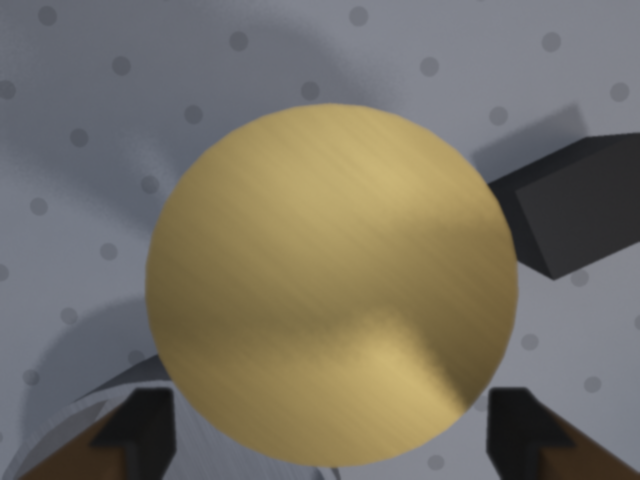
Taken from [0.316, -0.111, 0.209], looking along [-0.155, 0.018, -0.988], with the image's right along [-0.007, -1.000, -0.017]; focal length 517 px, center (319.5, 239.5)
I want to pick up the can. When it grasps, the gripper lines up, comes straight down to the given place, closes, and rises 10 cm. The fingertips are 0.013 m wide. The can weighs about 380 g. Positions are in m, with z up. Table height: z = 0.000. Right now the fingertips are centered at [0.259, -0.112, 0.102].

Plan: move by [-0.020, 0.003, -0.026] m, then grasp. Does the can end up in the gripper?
No
